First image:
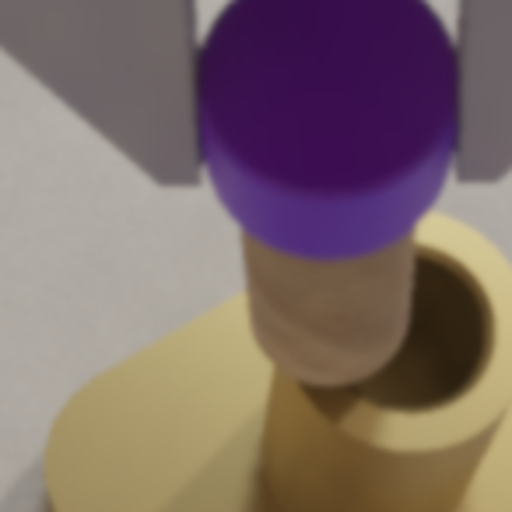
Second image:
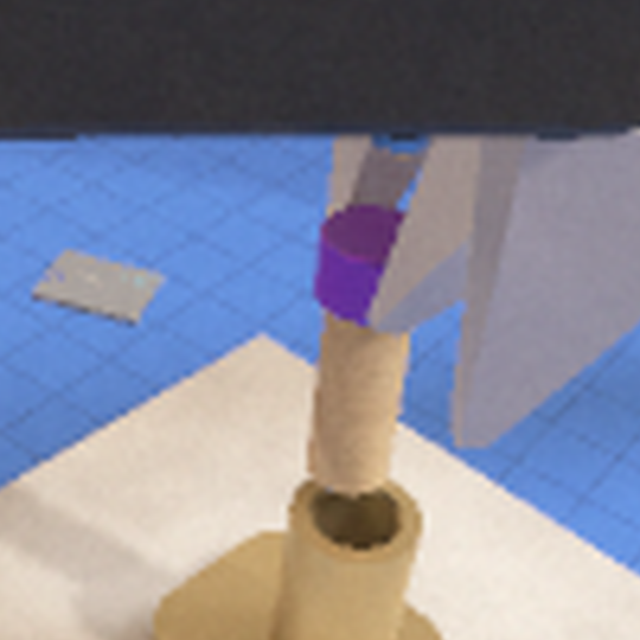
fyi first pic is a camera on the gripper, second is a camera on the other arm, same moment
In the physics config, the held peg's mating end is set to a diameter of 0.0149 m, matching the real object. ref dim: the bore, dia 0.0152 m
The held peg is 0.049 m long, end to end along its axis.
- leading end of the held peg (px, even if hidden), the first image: [328, 310]
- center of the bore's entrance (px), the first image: [407, 326]
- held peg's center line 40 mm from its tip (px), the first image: [328, 126]
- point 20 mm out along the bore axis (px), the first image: [433, 247]
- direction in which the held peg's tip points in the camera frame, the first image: [-0.01, 0.48, 0.88]
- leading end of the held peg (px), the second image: [346, 471]
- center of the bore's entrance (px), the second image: [356, 515]
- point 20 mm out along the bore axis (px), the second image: [372, 430]
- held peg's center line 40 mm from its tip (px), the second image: [373, 279]
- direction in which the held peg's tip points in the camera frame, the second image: [-0.05, 0.84, 0.54]
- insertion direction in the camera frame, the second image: [-0.07, 0.79, 0.61]
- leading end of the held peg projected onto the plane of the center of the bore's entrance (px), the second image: [344, 484]
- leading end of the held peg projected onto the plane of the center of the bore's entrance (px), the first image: [326, 322]

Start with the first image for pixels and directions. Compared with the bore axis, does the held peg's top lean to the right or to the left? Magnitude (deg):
left, 4°

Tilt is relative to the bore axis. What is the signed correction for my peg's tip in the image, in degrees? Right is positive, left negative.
-4°

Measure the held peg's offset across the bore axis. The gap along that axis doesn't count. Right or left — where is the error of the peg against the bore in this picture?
Left

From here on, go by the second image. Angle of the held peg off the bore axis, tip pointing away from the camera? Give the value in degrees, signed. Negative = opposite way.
-4

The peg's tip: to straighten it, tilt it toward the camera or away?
Away, by 4°.
